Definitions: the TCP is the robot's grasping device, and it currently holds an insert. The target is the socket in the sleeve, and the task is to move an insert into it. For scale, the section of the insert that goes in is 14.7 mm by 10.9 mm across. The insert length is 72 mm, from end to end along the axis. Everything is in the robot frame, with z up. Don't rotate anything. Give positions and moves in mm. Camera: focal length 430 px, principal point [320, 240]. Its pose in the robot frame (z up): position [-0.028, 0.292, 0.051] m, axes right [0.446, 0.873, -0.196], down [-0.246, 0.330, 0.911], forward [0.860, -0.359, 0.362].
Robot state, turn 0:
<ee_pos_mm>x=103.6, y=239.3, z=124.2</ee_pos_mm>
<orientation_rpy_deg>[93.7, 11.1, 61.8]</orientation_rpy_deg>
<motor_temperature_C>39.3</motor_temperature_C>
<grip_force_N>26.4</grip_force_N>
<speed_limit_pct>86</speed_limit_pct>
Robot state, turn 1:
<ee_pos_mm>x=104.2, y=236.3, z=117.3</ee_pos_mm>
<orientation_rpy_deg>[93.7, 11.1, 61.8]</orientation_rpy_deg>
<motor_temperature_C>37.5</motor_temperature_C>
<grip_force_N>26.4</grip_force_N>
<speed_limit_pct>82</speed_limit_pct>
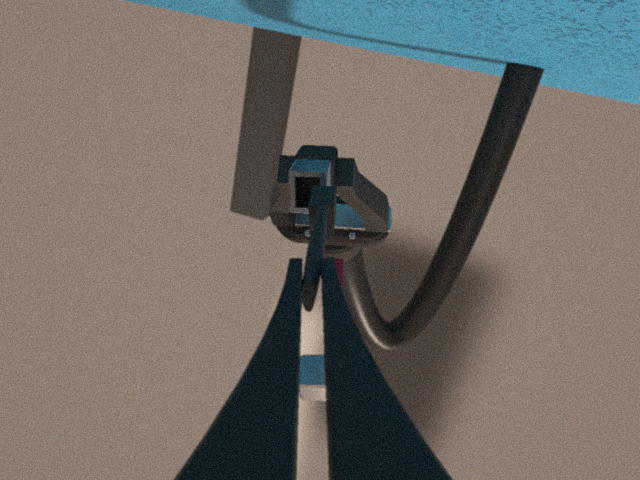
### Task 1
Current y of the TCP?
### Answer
236.3 mm
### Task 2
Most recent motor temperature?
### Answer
37.5 C
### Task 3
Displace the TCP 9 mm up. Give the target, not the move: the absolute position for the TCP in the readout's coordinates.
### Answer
x=104.2, y=236.3, z=126.3
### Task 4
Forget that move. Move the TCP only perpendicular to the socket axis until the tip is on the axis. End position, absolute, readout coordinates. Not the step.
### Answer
x=101.0, y=228.1, z=116.4
